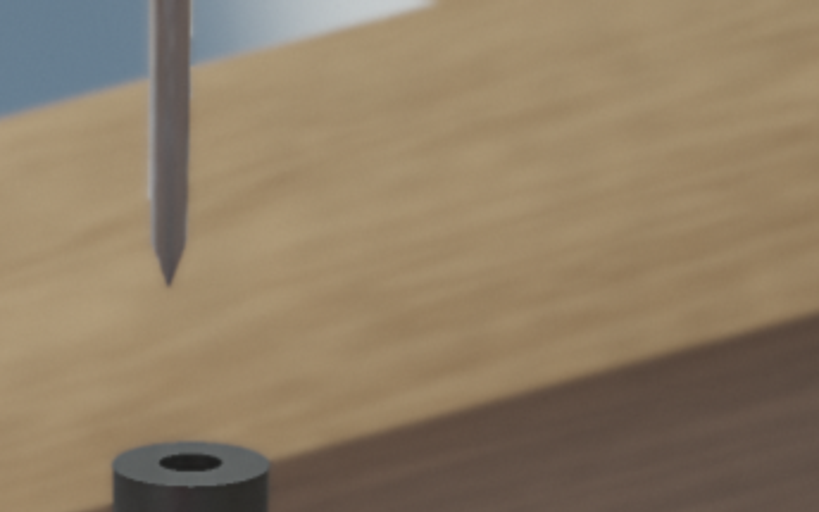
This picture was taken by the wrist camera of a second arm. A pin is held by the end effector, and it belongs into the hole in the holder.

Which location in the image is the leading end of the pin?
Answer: (168, 286)
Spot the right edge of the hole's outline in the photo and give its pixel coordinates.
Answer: (222, 462)
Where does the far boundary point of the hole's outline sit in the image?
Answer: (190, 453)
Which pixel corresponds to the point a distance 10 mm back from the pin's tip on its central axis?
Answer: (169, 131)
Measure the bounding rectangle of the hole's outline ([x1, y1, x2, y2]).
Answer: [158, 453, 222, 471]
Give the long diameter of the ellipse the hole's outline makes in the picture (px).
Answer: 64
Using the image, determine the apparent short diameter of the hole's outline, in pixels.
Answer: 18
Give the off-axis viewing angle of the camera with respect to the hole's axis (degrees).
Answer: 74
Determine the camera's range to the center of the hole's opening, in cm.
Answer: 9.7 cm
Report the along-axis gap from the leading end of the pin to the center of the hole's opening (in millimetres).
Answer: 11
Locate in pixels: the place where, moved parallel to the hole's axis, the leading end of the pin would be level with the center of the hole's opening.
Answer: (169, 467)
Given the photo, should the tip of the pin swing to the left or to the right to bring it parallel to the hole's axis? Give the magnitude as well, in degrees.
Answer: 1° right
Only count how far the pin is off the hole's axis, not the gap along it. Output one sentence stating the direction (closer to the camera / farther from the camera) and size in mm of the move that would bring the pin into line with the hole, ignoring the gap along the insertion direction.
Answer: Move it 1 mm farther from the camera.
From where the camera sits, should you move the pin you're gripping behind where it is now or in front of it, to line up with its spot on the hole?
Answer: Behind
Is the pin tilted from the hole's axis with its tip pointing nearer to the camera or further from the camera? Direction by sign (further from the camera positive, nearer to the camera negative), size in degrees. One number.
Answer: 28
